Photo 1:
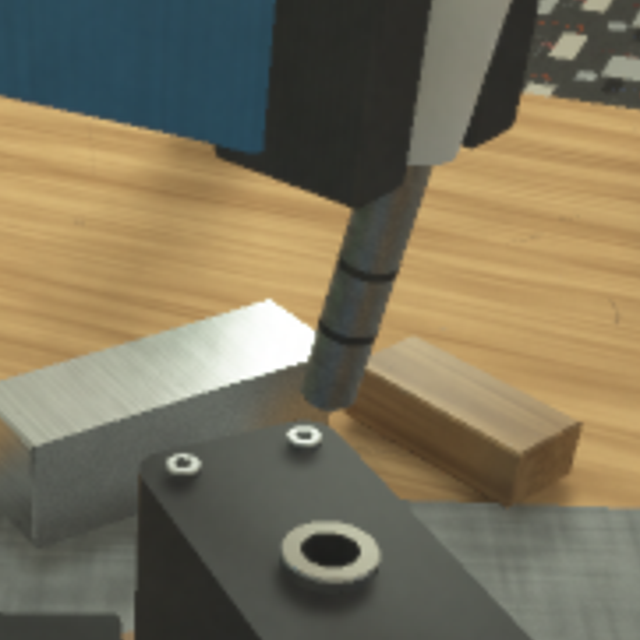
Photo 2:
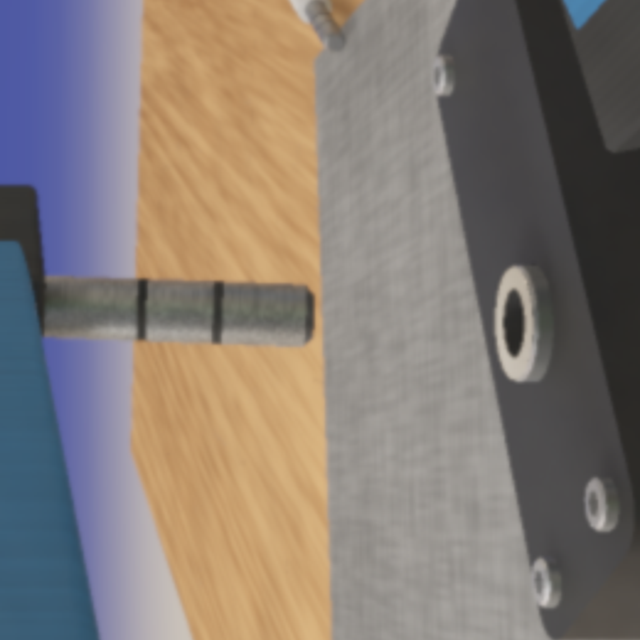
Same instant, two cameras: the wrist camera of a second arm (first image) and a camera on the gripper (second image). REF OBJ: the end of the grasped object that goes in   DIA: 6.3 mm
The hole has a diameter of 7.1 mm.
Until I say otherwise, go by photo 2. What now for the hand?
Swing the grasped object's rear end 2.1° down in the image and 8.8° towards the camera, pivoting on its tip. Shift the grasped object 1 mm down in the image and 3 mm away from the camera. Then push it straight in.
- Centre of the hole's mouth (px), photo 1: (330, 550)
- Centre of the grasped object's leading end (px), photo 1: (325, 399)
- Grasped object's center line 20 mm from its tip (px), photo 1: (377, 234)
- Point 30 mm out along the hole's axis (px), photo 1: (362, 323)
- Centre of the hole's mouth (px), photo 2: (514, 323)
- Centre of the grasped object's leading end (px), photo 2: (313, 316)
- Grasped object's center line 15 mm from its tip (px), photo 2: (162, 310)
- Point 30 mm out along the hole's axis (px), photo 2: (218, 323)
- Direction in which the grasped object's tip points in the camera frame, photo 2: [0.99, 0.03, -0.15]
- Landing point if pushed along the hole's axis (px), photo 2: (523, 316)
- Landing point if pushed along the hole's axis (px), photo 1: (305, 551)
